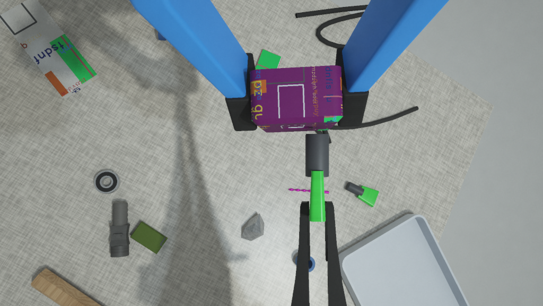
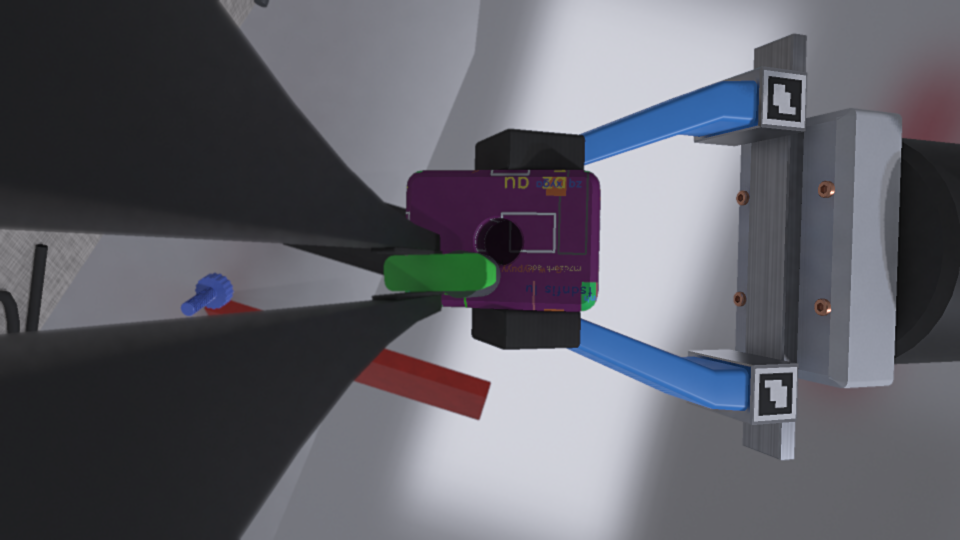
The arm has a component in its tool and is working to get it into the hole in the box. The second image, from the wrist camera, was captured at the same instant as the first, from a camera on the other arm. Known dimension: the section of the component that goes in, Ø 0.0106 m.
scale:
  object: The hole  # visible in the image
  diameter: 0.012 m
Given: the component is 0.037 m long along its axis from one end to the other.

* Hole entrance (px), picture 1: (298, 127)
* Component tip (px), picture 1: (317, 133)
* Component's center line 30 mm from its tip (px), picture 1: (317, 200)
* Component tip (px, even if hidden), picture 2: (479, 275)
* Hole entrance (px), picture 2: (498, 241)
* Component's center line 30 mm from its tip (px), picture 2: (445, 273)
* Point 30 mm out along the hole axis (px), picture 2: (476, 238)
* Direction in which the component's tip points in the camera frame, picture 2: [0.24, 0.02, 0.97]
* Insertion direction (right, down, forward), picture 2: [0.18, -0.02, 0.98]
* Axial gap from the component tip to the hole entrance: 2.7 mm
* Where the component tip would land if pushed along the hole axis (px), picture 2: (481, 274)
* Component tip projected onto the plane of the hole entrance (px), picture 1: (317, 127)
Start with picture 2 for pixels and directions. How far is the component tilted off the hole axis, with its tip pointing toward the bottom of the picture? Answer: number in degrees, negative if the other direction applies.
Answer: 2
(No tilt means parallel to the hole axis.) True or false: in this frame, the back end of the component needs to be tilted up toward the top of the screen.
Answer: False
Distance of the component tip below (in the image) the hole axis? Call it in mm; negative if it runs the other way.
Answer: 8.3
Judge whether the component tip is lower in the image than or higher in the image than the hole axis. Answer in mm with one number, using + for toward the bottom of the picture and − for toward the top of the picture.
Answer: 8.3
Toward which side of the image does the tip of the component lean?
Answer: Right
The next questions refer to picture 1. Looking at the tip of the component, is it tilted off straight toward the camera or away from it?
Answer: Toward
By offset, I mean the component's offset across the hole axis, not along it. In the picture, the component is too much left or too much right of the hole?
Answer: Too much right
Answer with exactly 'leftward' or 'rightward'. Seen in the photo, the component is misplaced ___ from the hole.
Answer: rightward
